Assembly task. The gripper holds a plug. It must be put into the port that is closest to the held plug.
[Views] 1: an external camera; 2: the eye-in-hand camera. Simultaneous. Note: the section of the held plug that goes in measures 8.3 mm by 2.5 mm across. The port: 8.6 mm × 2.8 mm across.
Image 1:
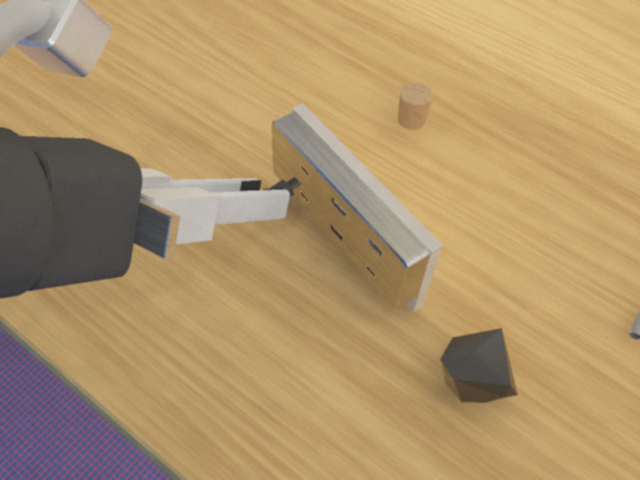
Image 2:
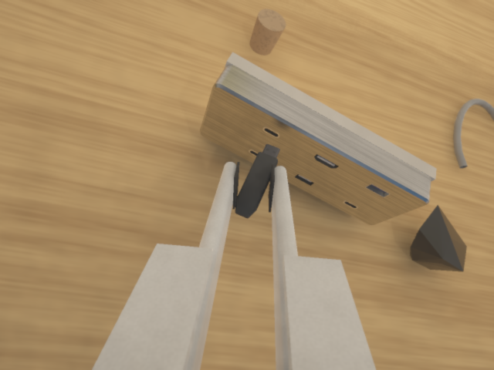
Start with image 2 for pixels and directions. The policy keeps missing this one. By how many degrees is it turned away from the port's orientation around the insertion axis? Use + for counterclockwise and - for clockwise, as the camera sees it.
15°
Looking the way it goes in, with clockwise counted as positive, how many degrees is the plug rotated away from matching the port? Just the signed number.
-15
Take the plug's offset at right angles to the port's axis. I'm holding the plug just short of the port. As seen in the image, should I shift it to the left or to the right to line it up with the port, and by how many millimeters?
To the left, 4.1 mm
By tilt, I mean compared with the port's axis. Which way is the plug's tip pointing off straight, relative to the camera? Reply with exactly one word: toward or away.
toward
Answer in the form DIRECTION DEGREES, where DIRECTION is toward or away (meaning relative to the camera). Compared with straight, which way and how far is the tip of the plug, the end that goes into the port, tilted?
toward 10
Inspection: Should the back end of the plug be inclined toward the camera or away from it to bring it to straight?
The back end should be inclined 10° toward the camera.
